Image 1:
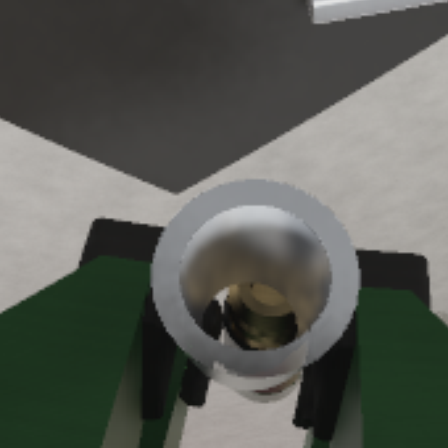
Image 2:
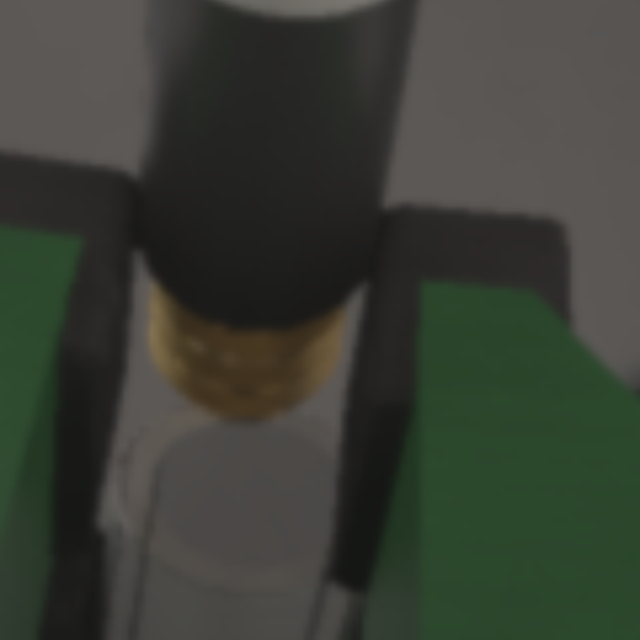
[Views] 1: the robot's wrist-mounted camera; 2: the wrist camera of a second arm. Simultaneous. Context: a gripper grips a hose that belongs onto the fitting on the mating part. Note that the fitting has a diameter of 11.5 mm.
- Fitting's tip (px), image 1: (272, 284)
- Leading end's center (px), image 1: (249, 328)
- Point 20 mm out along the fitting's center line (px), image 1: (277, 230)
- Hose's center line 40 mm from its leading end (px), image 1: (254, 289)
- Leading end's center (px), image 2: (250, 491)
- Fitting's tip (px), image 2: (242, 363)
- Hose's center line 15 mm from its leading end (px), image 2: (222, 628)
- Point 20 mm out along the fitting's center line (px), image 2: (224, 513)
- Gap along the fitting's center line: 3.1 mm
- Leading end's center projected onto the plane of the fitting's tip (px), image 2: (254, 467)
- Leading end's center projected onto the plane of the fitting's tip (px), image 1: (249, 334)
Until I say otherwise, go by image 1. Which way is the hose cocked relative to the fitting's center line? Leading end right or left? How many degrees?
Left, 1°
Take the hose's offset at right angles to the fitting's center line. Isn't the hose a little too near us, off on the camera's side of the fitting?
Yes
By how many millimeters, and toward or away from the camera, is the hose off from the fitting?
7.1 mm toward the camera.
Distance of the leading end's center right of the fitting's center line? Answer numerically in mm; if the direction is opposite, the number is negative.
-2.5
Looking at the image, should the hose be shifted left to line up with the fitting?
No
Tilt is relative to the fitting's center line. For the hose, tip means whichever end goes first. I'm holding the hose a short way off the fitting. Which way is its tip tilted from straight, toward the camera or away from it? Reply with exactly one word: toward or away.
away
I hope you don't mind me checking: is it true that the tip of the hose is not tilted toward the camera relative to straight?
Yes
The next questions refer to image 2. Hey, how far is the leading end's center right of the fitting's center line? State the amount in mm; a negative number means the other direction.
1.5
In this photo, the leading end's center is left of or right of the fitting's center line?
Right
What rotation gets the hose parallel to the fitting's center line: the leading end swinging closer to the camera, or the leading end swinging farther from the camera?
Closer
